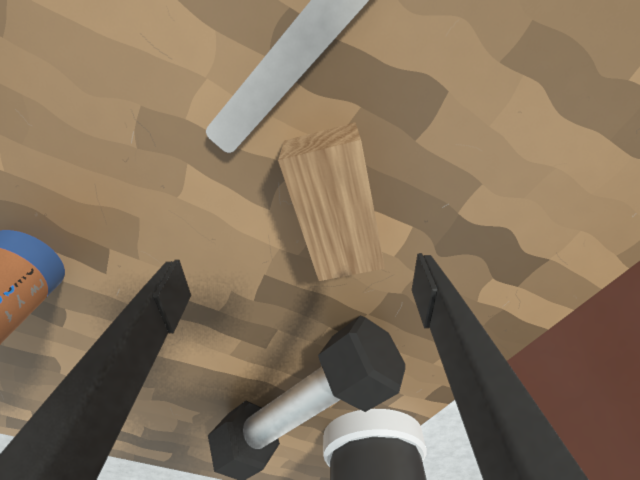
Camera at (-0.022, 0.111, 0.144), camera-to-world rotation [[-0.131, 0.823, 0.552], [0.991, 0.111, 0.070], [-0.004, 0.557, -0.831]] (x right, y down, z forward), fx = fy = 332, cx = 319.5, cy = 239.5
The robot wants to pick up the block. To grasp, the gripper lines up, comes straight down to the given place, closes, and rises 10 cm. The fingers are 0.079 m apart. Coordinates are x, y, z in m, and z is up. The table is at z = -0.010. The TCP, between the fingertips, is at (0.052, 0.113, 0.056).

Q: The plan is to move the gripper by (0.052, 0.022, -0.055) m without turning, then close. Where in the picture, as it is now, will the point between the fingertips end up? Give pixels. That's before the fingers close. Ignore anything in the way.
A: (334, 285)

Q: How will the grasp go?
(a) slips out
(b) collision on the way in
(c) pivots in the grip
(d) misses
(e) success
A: d

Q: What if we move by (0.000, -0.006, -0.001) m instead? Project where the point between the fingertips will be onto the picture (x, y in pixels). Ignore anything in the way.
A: (280, 271)

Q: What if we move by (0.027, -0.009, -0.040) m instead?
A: (279, 261)

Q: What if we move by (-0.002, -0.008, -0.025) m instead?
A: (283, 228)

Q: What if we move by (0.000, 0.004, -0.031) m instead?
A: (311, 228)

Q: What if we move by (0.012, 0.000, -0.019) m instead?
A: (298, 268)

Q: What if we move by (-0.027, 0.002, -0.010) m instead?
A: (314, 194)
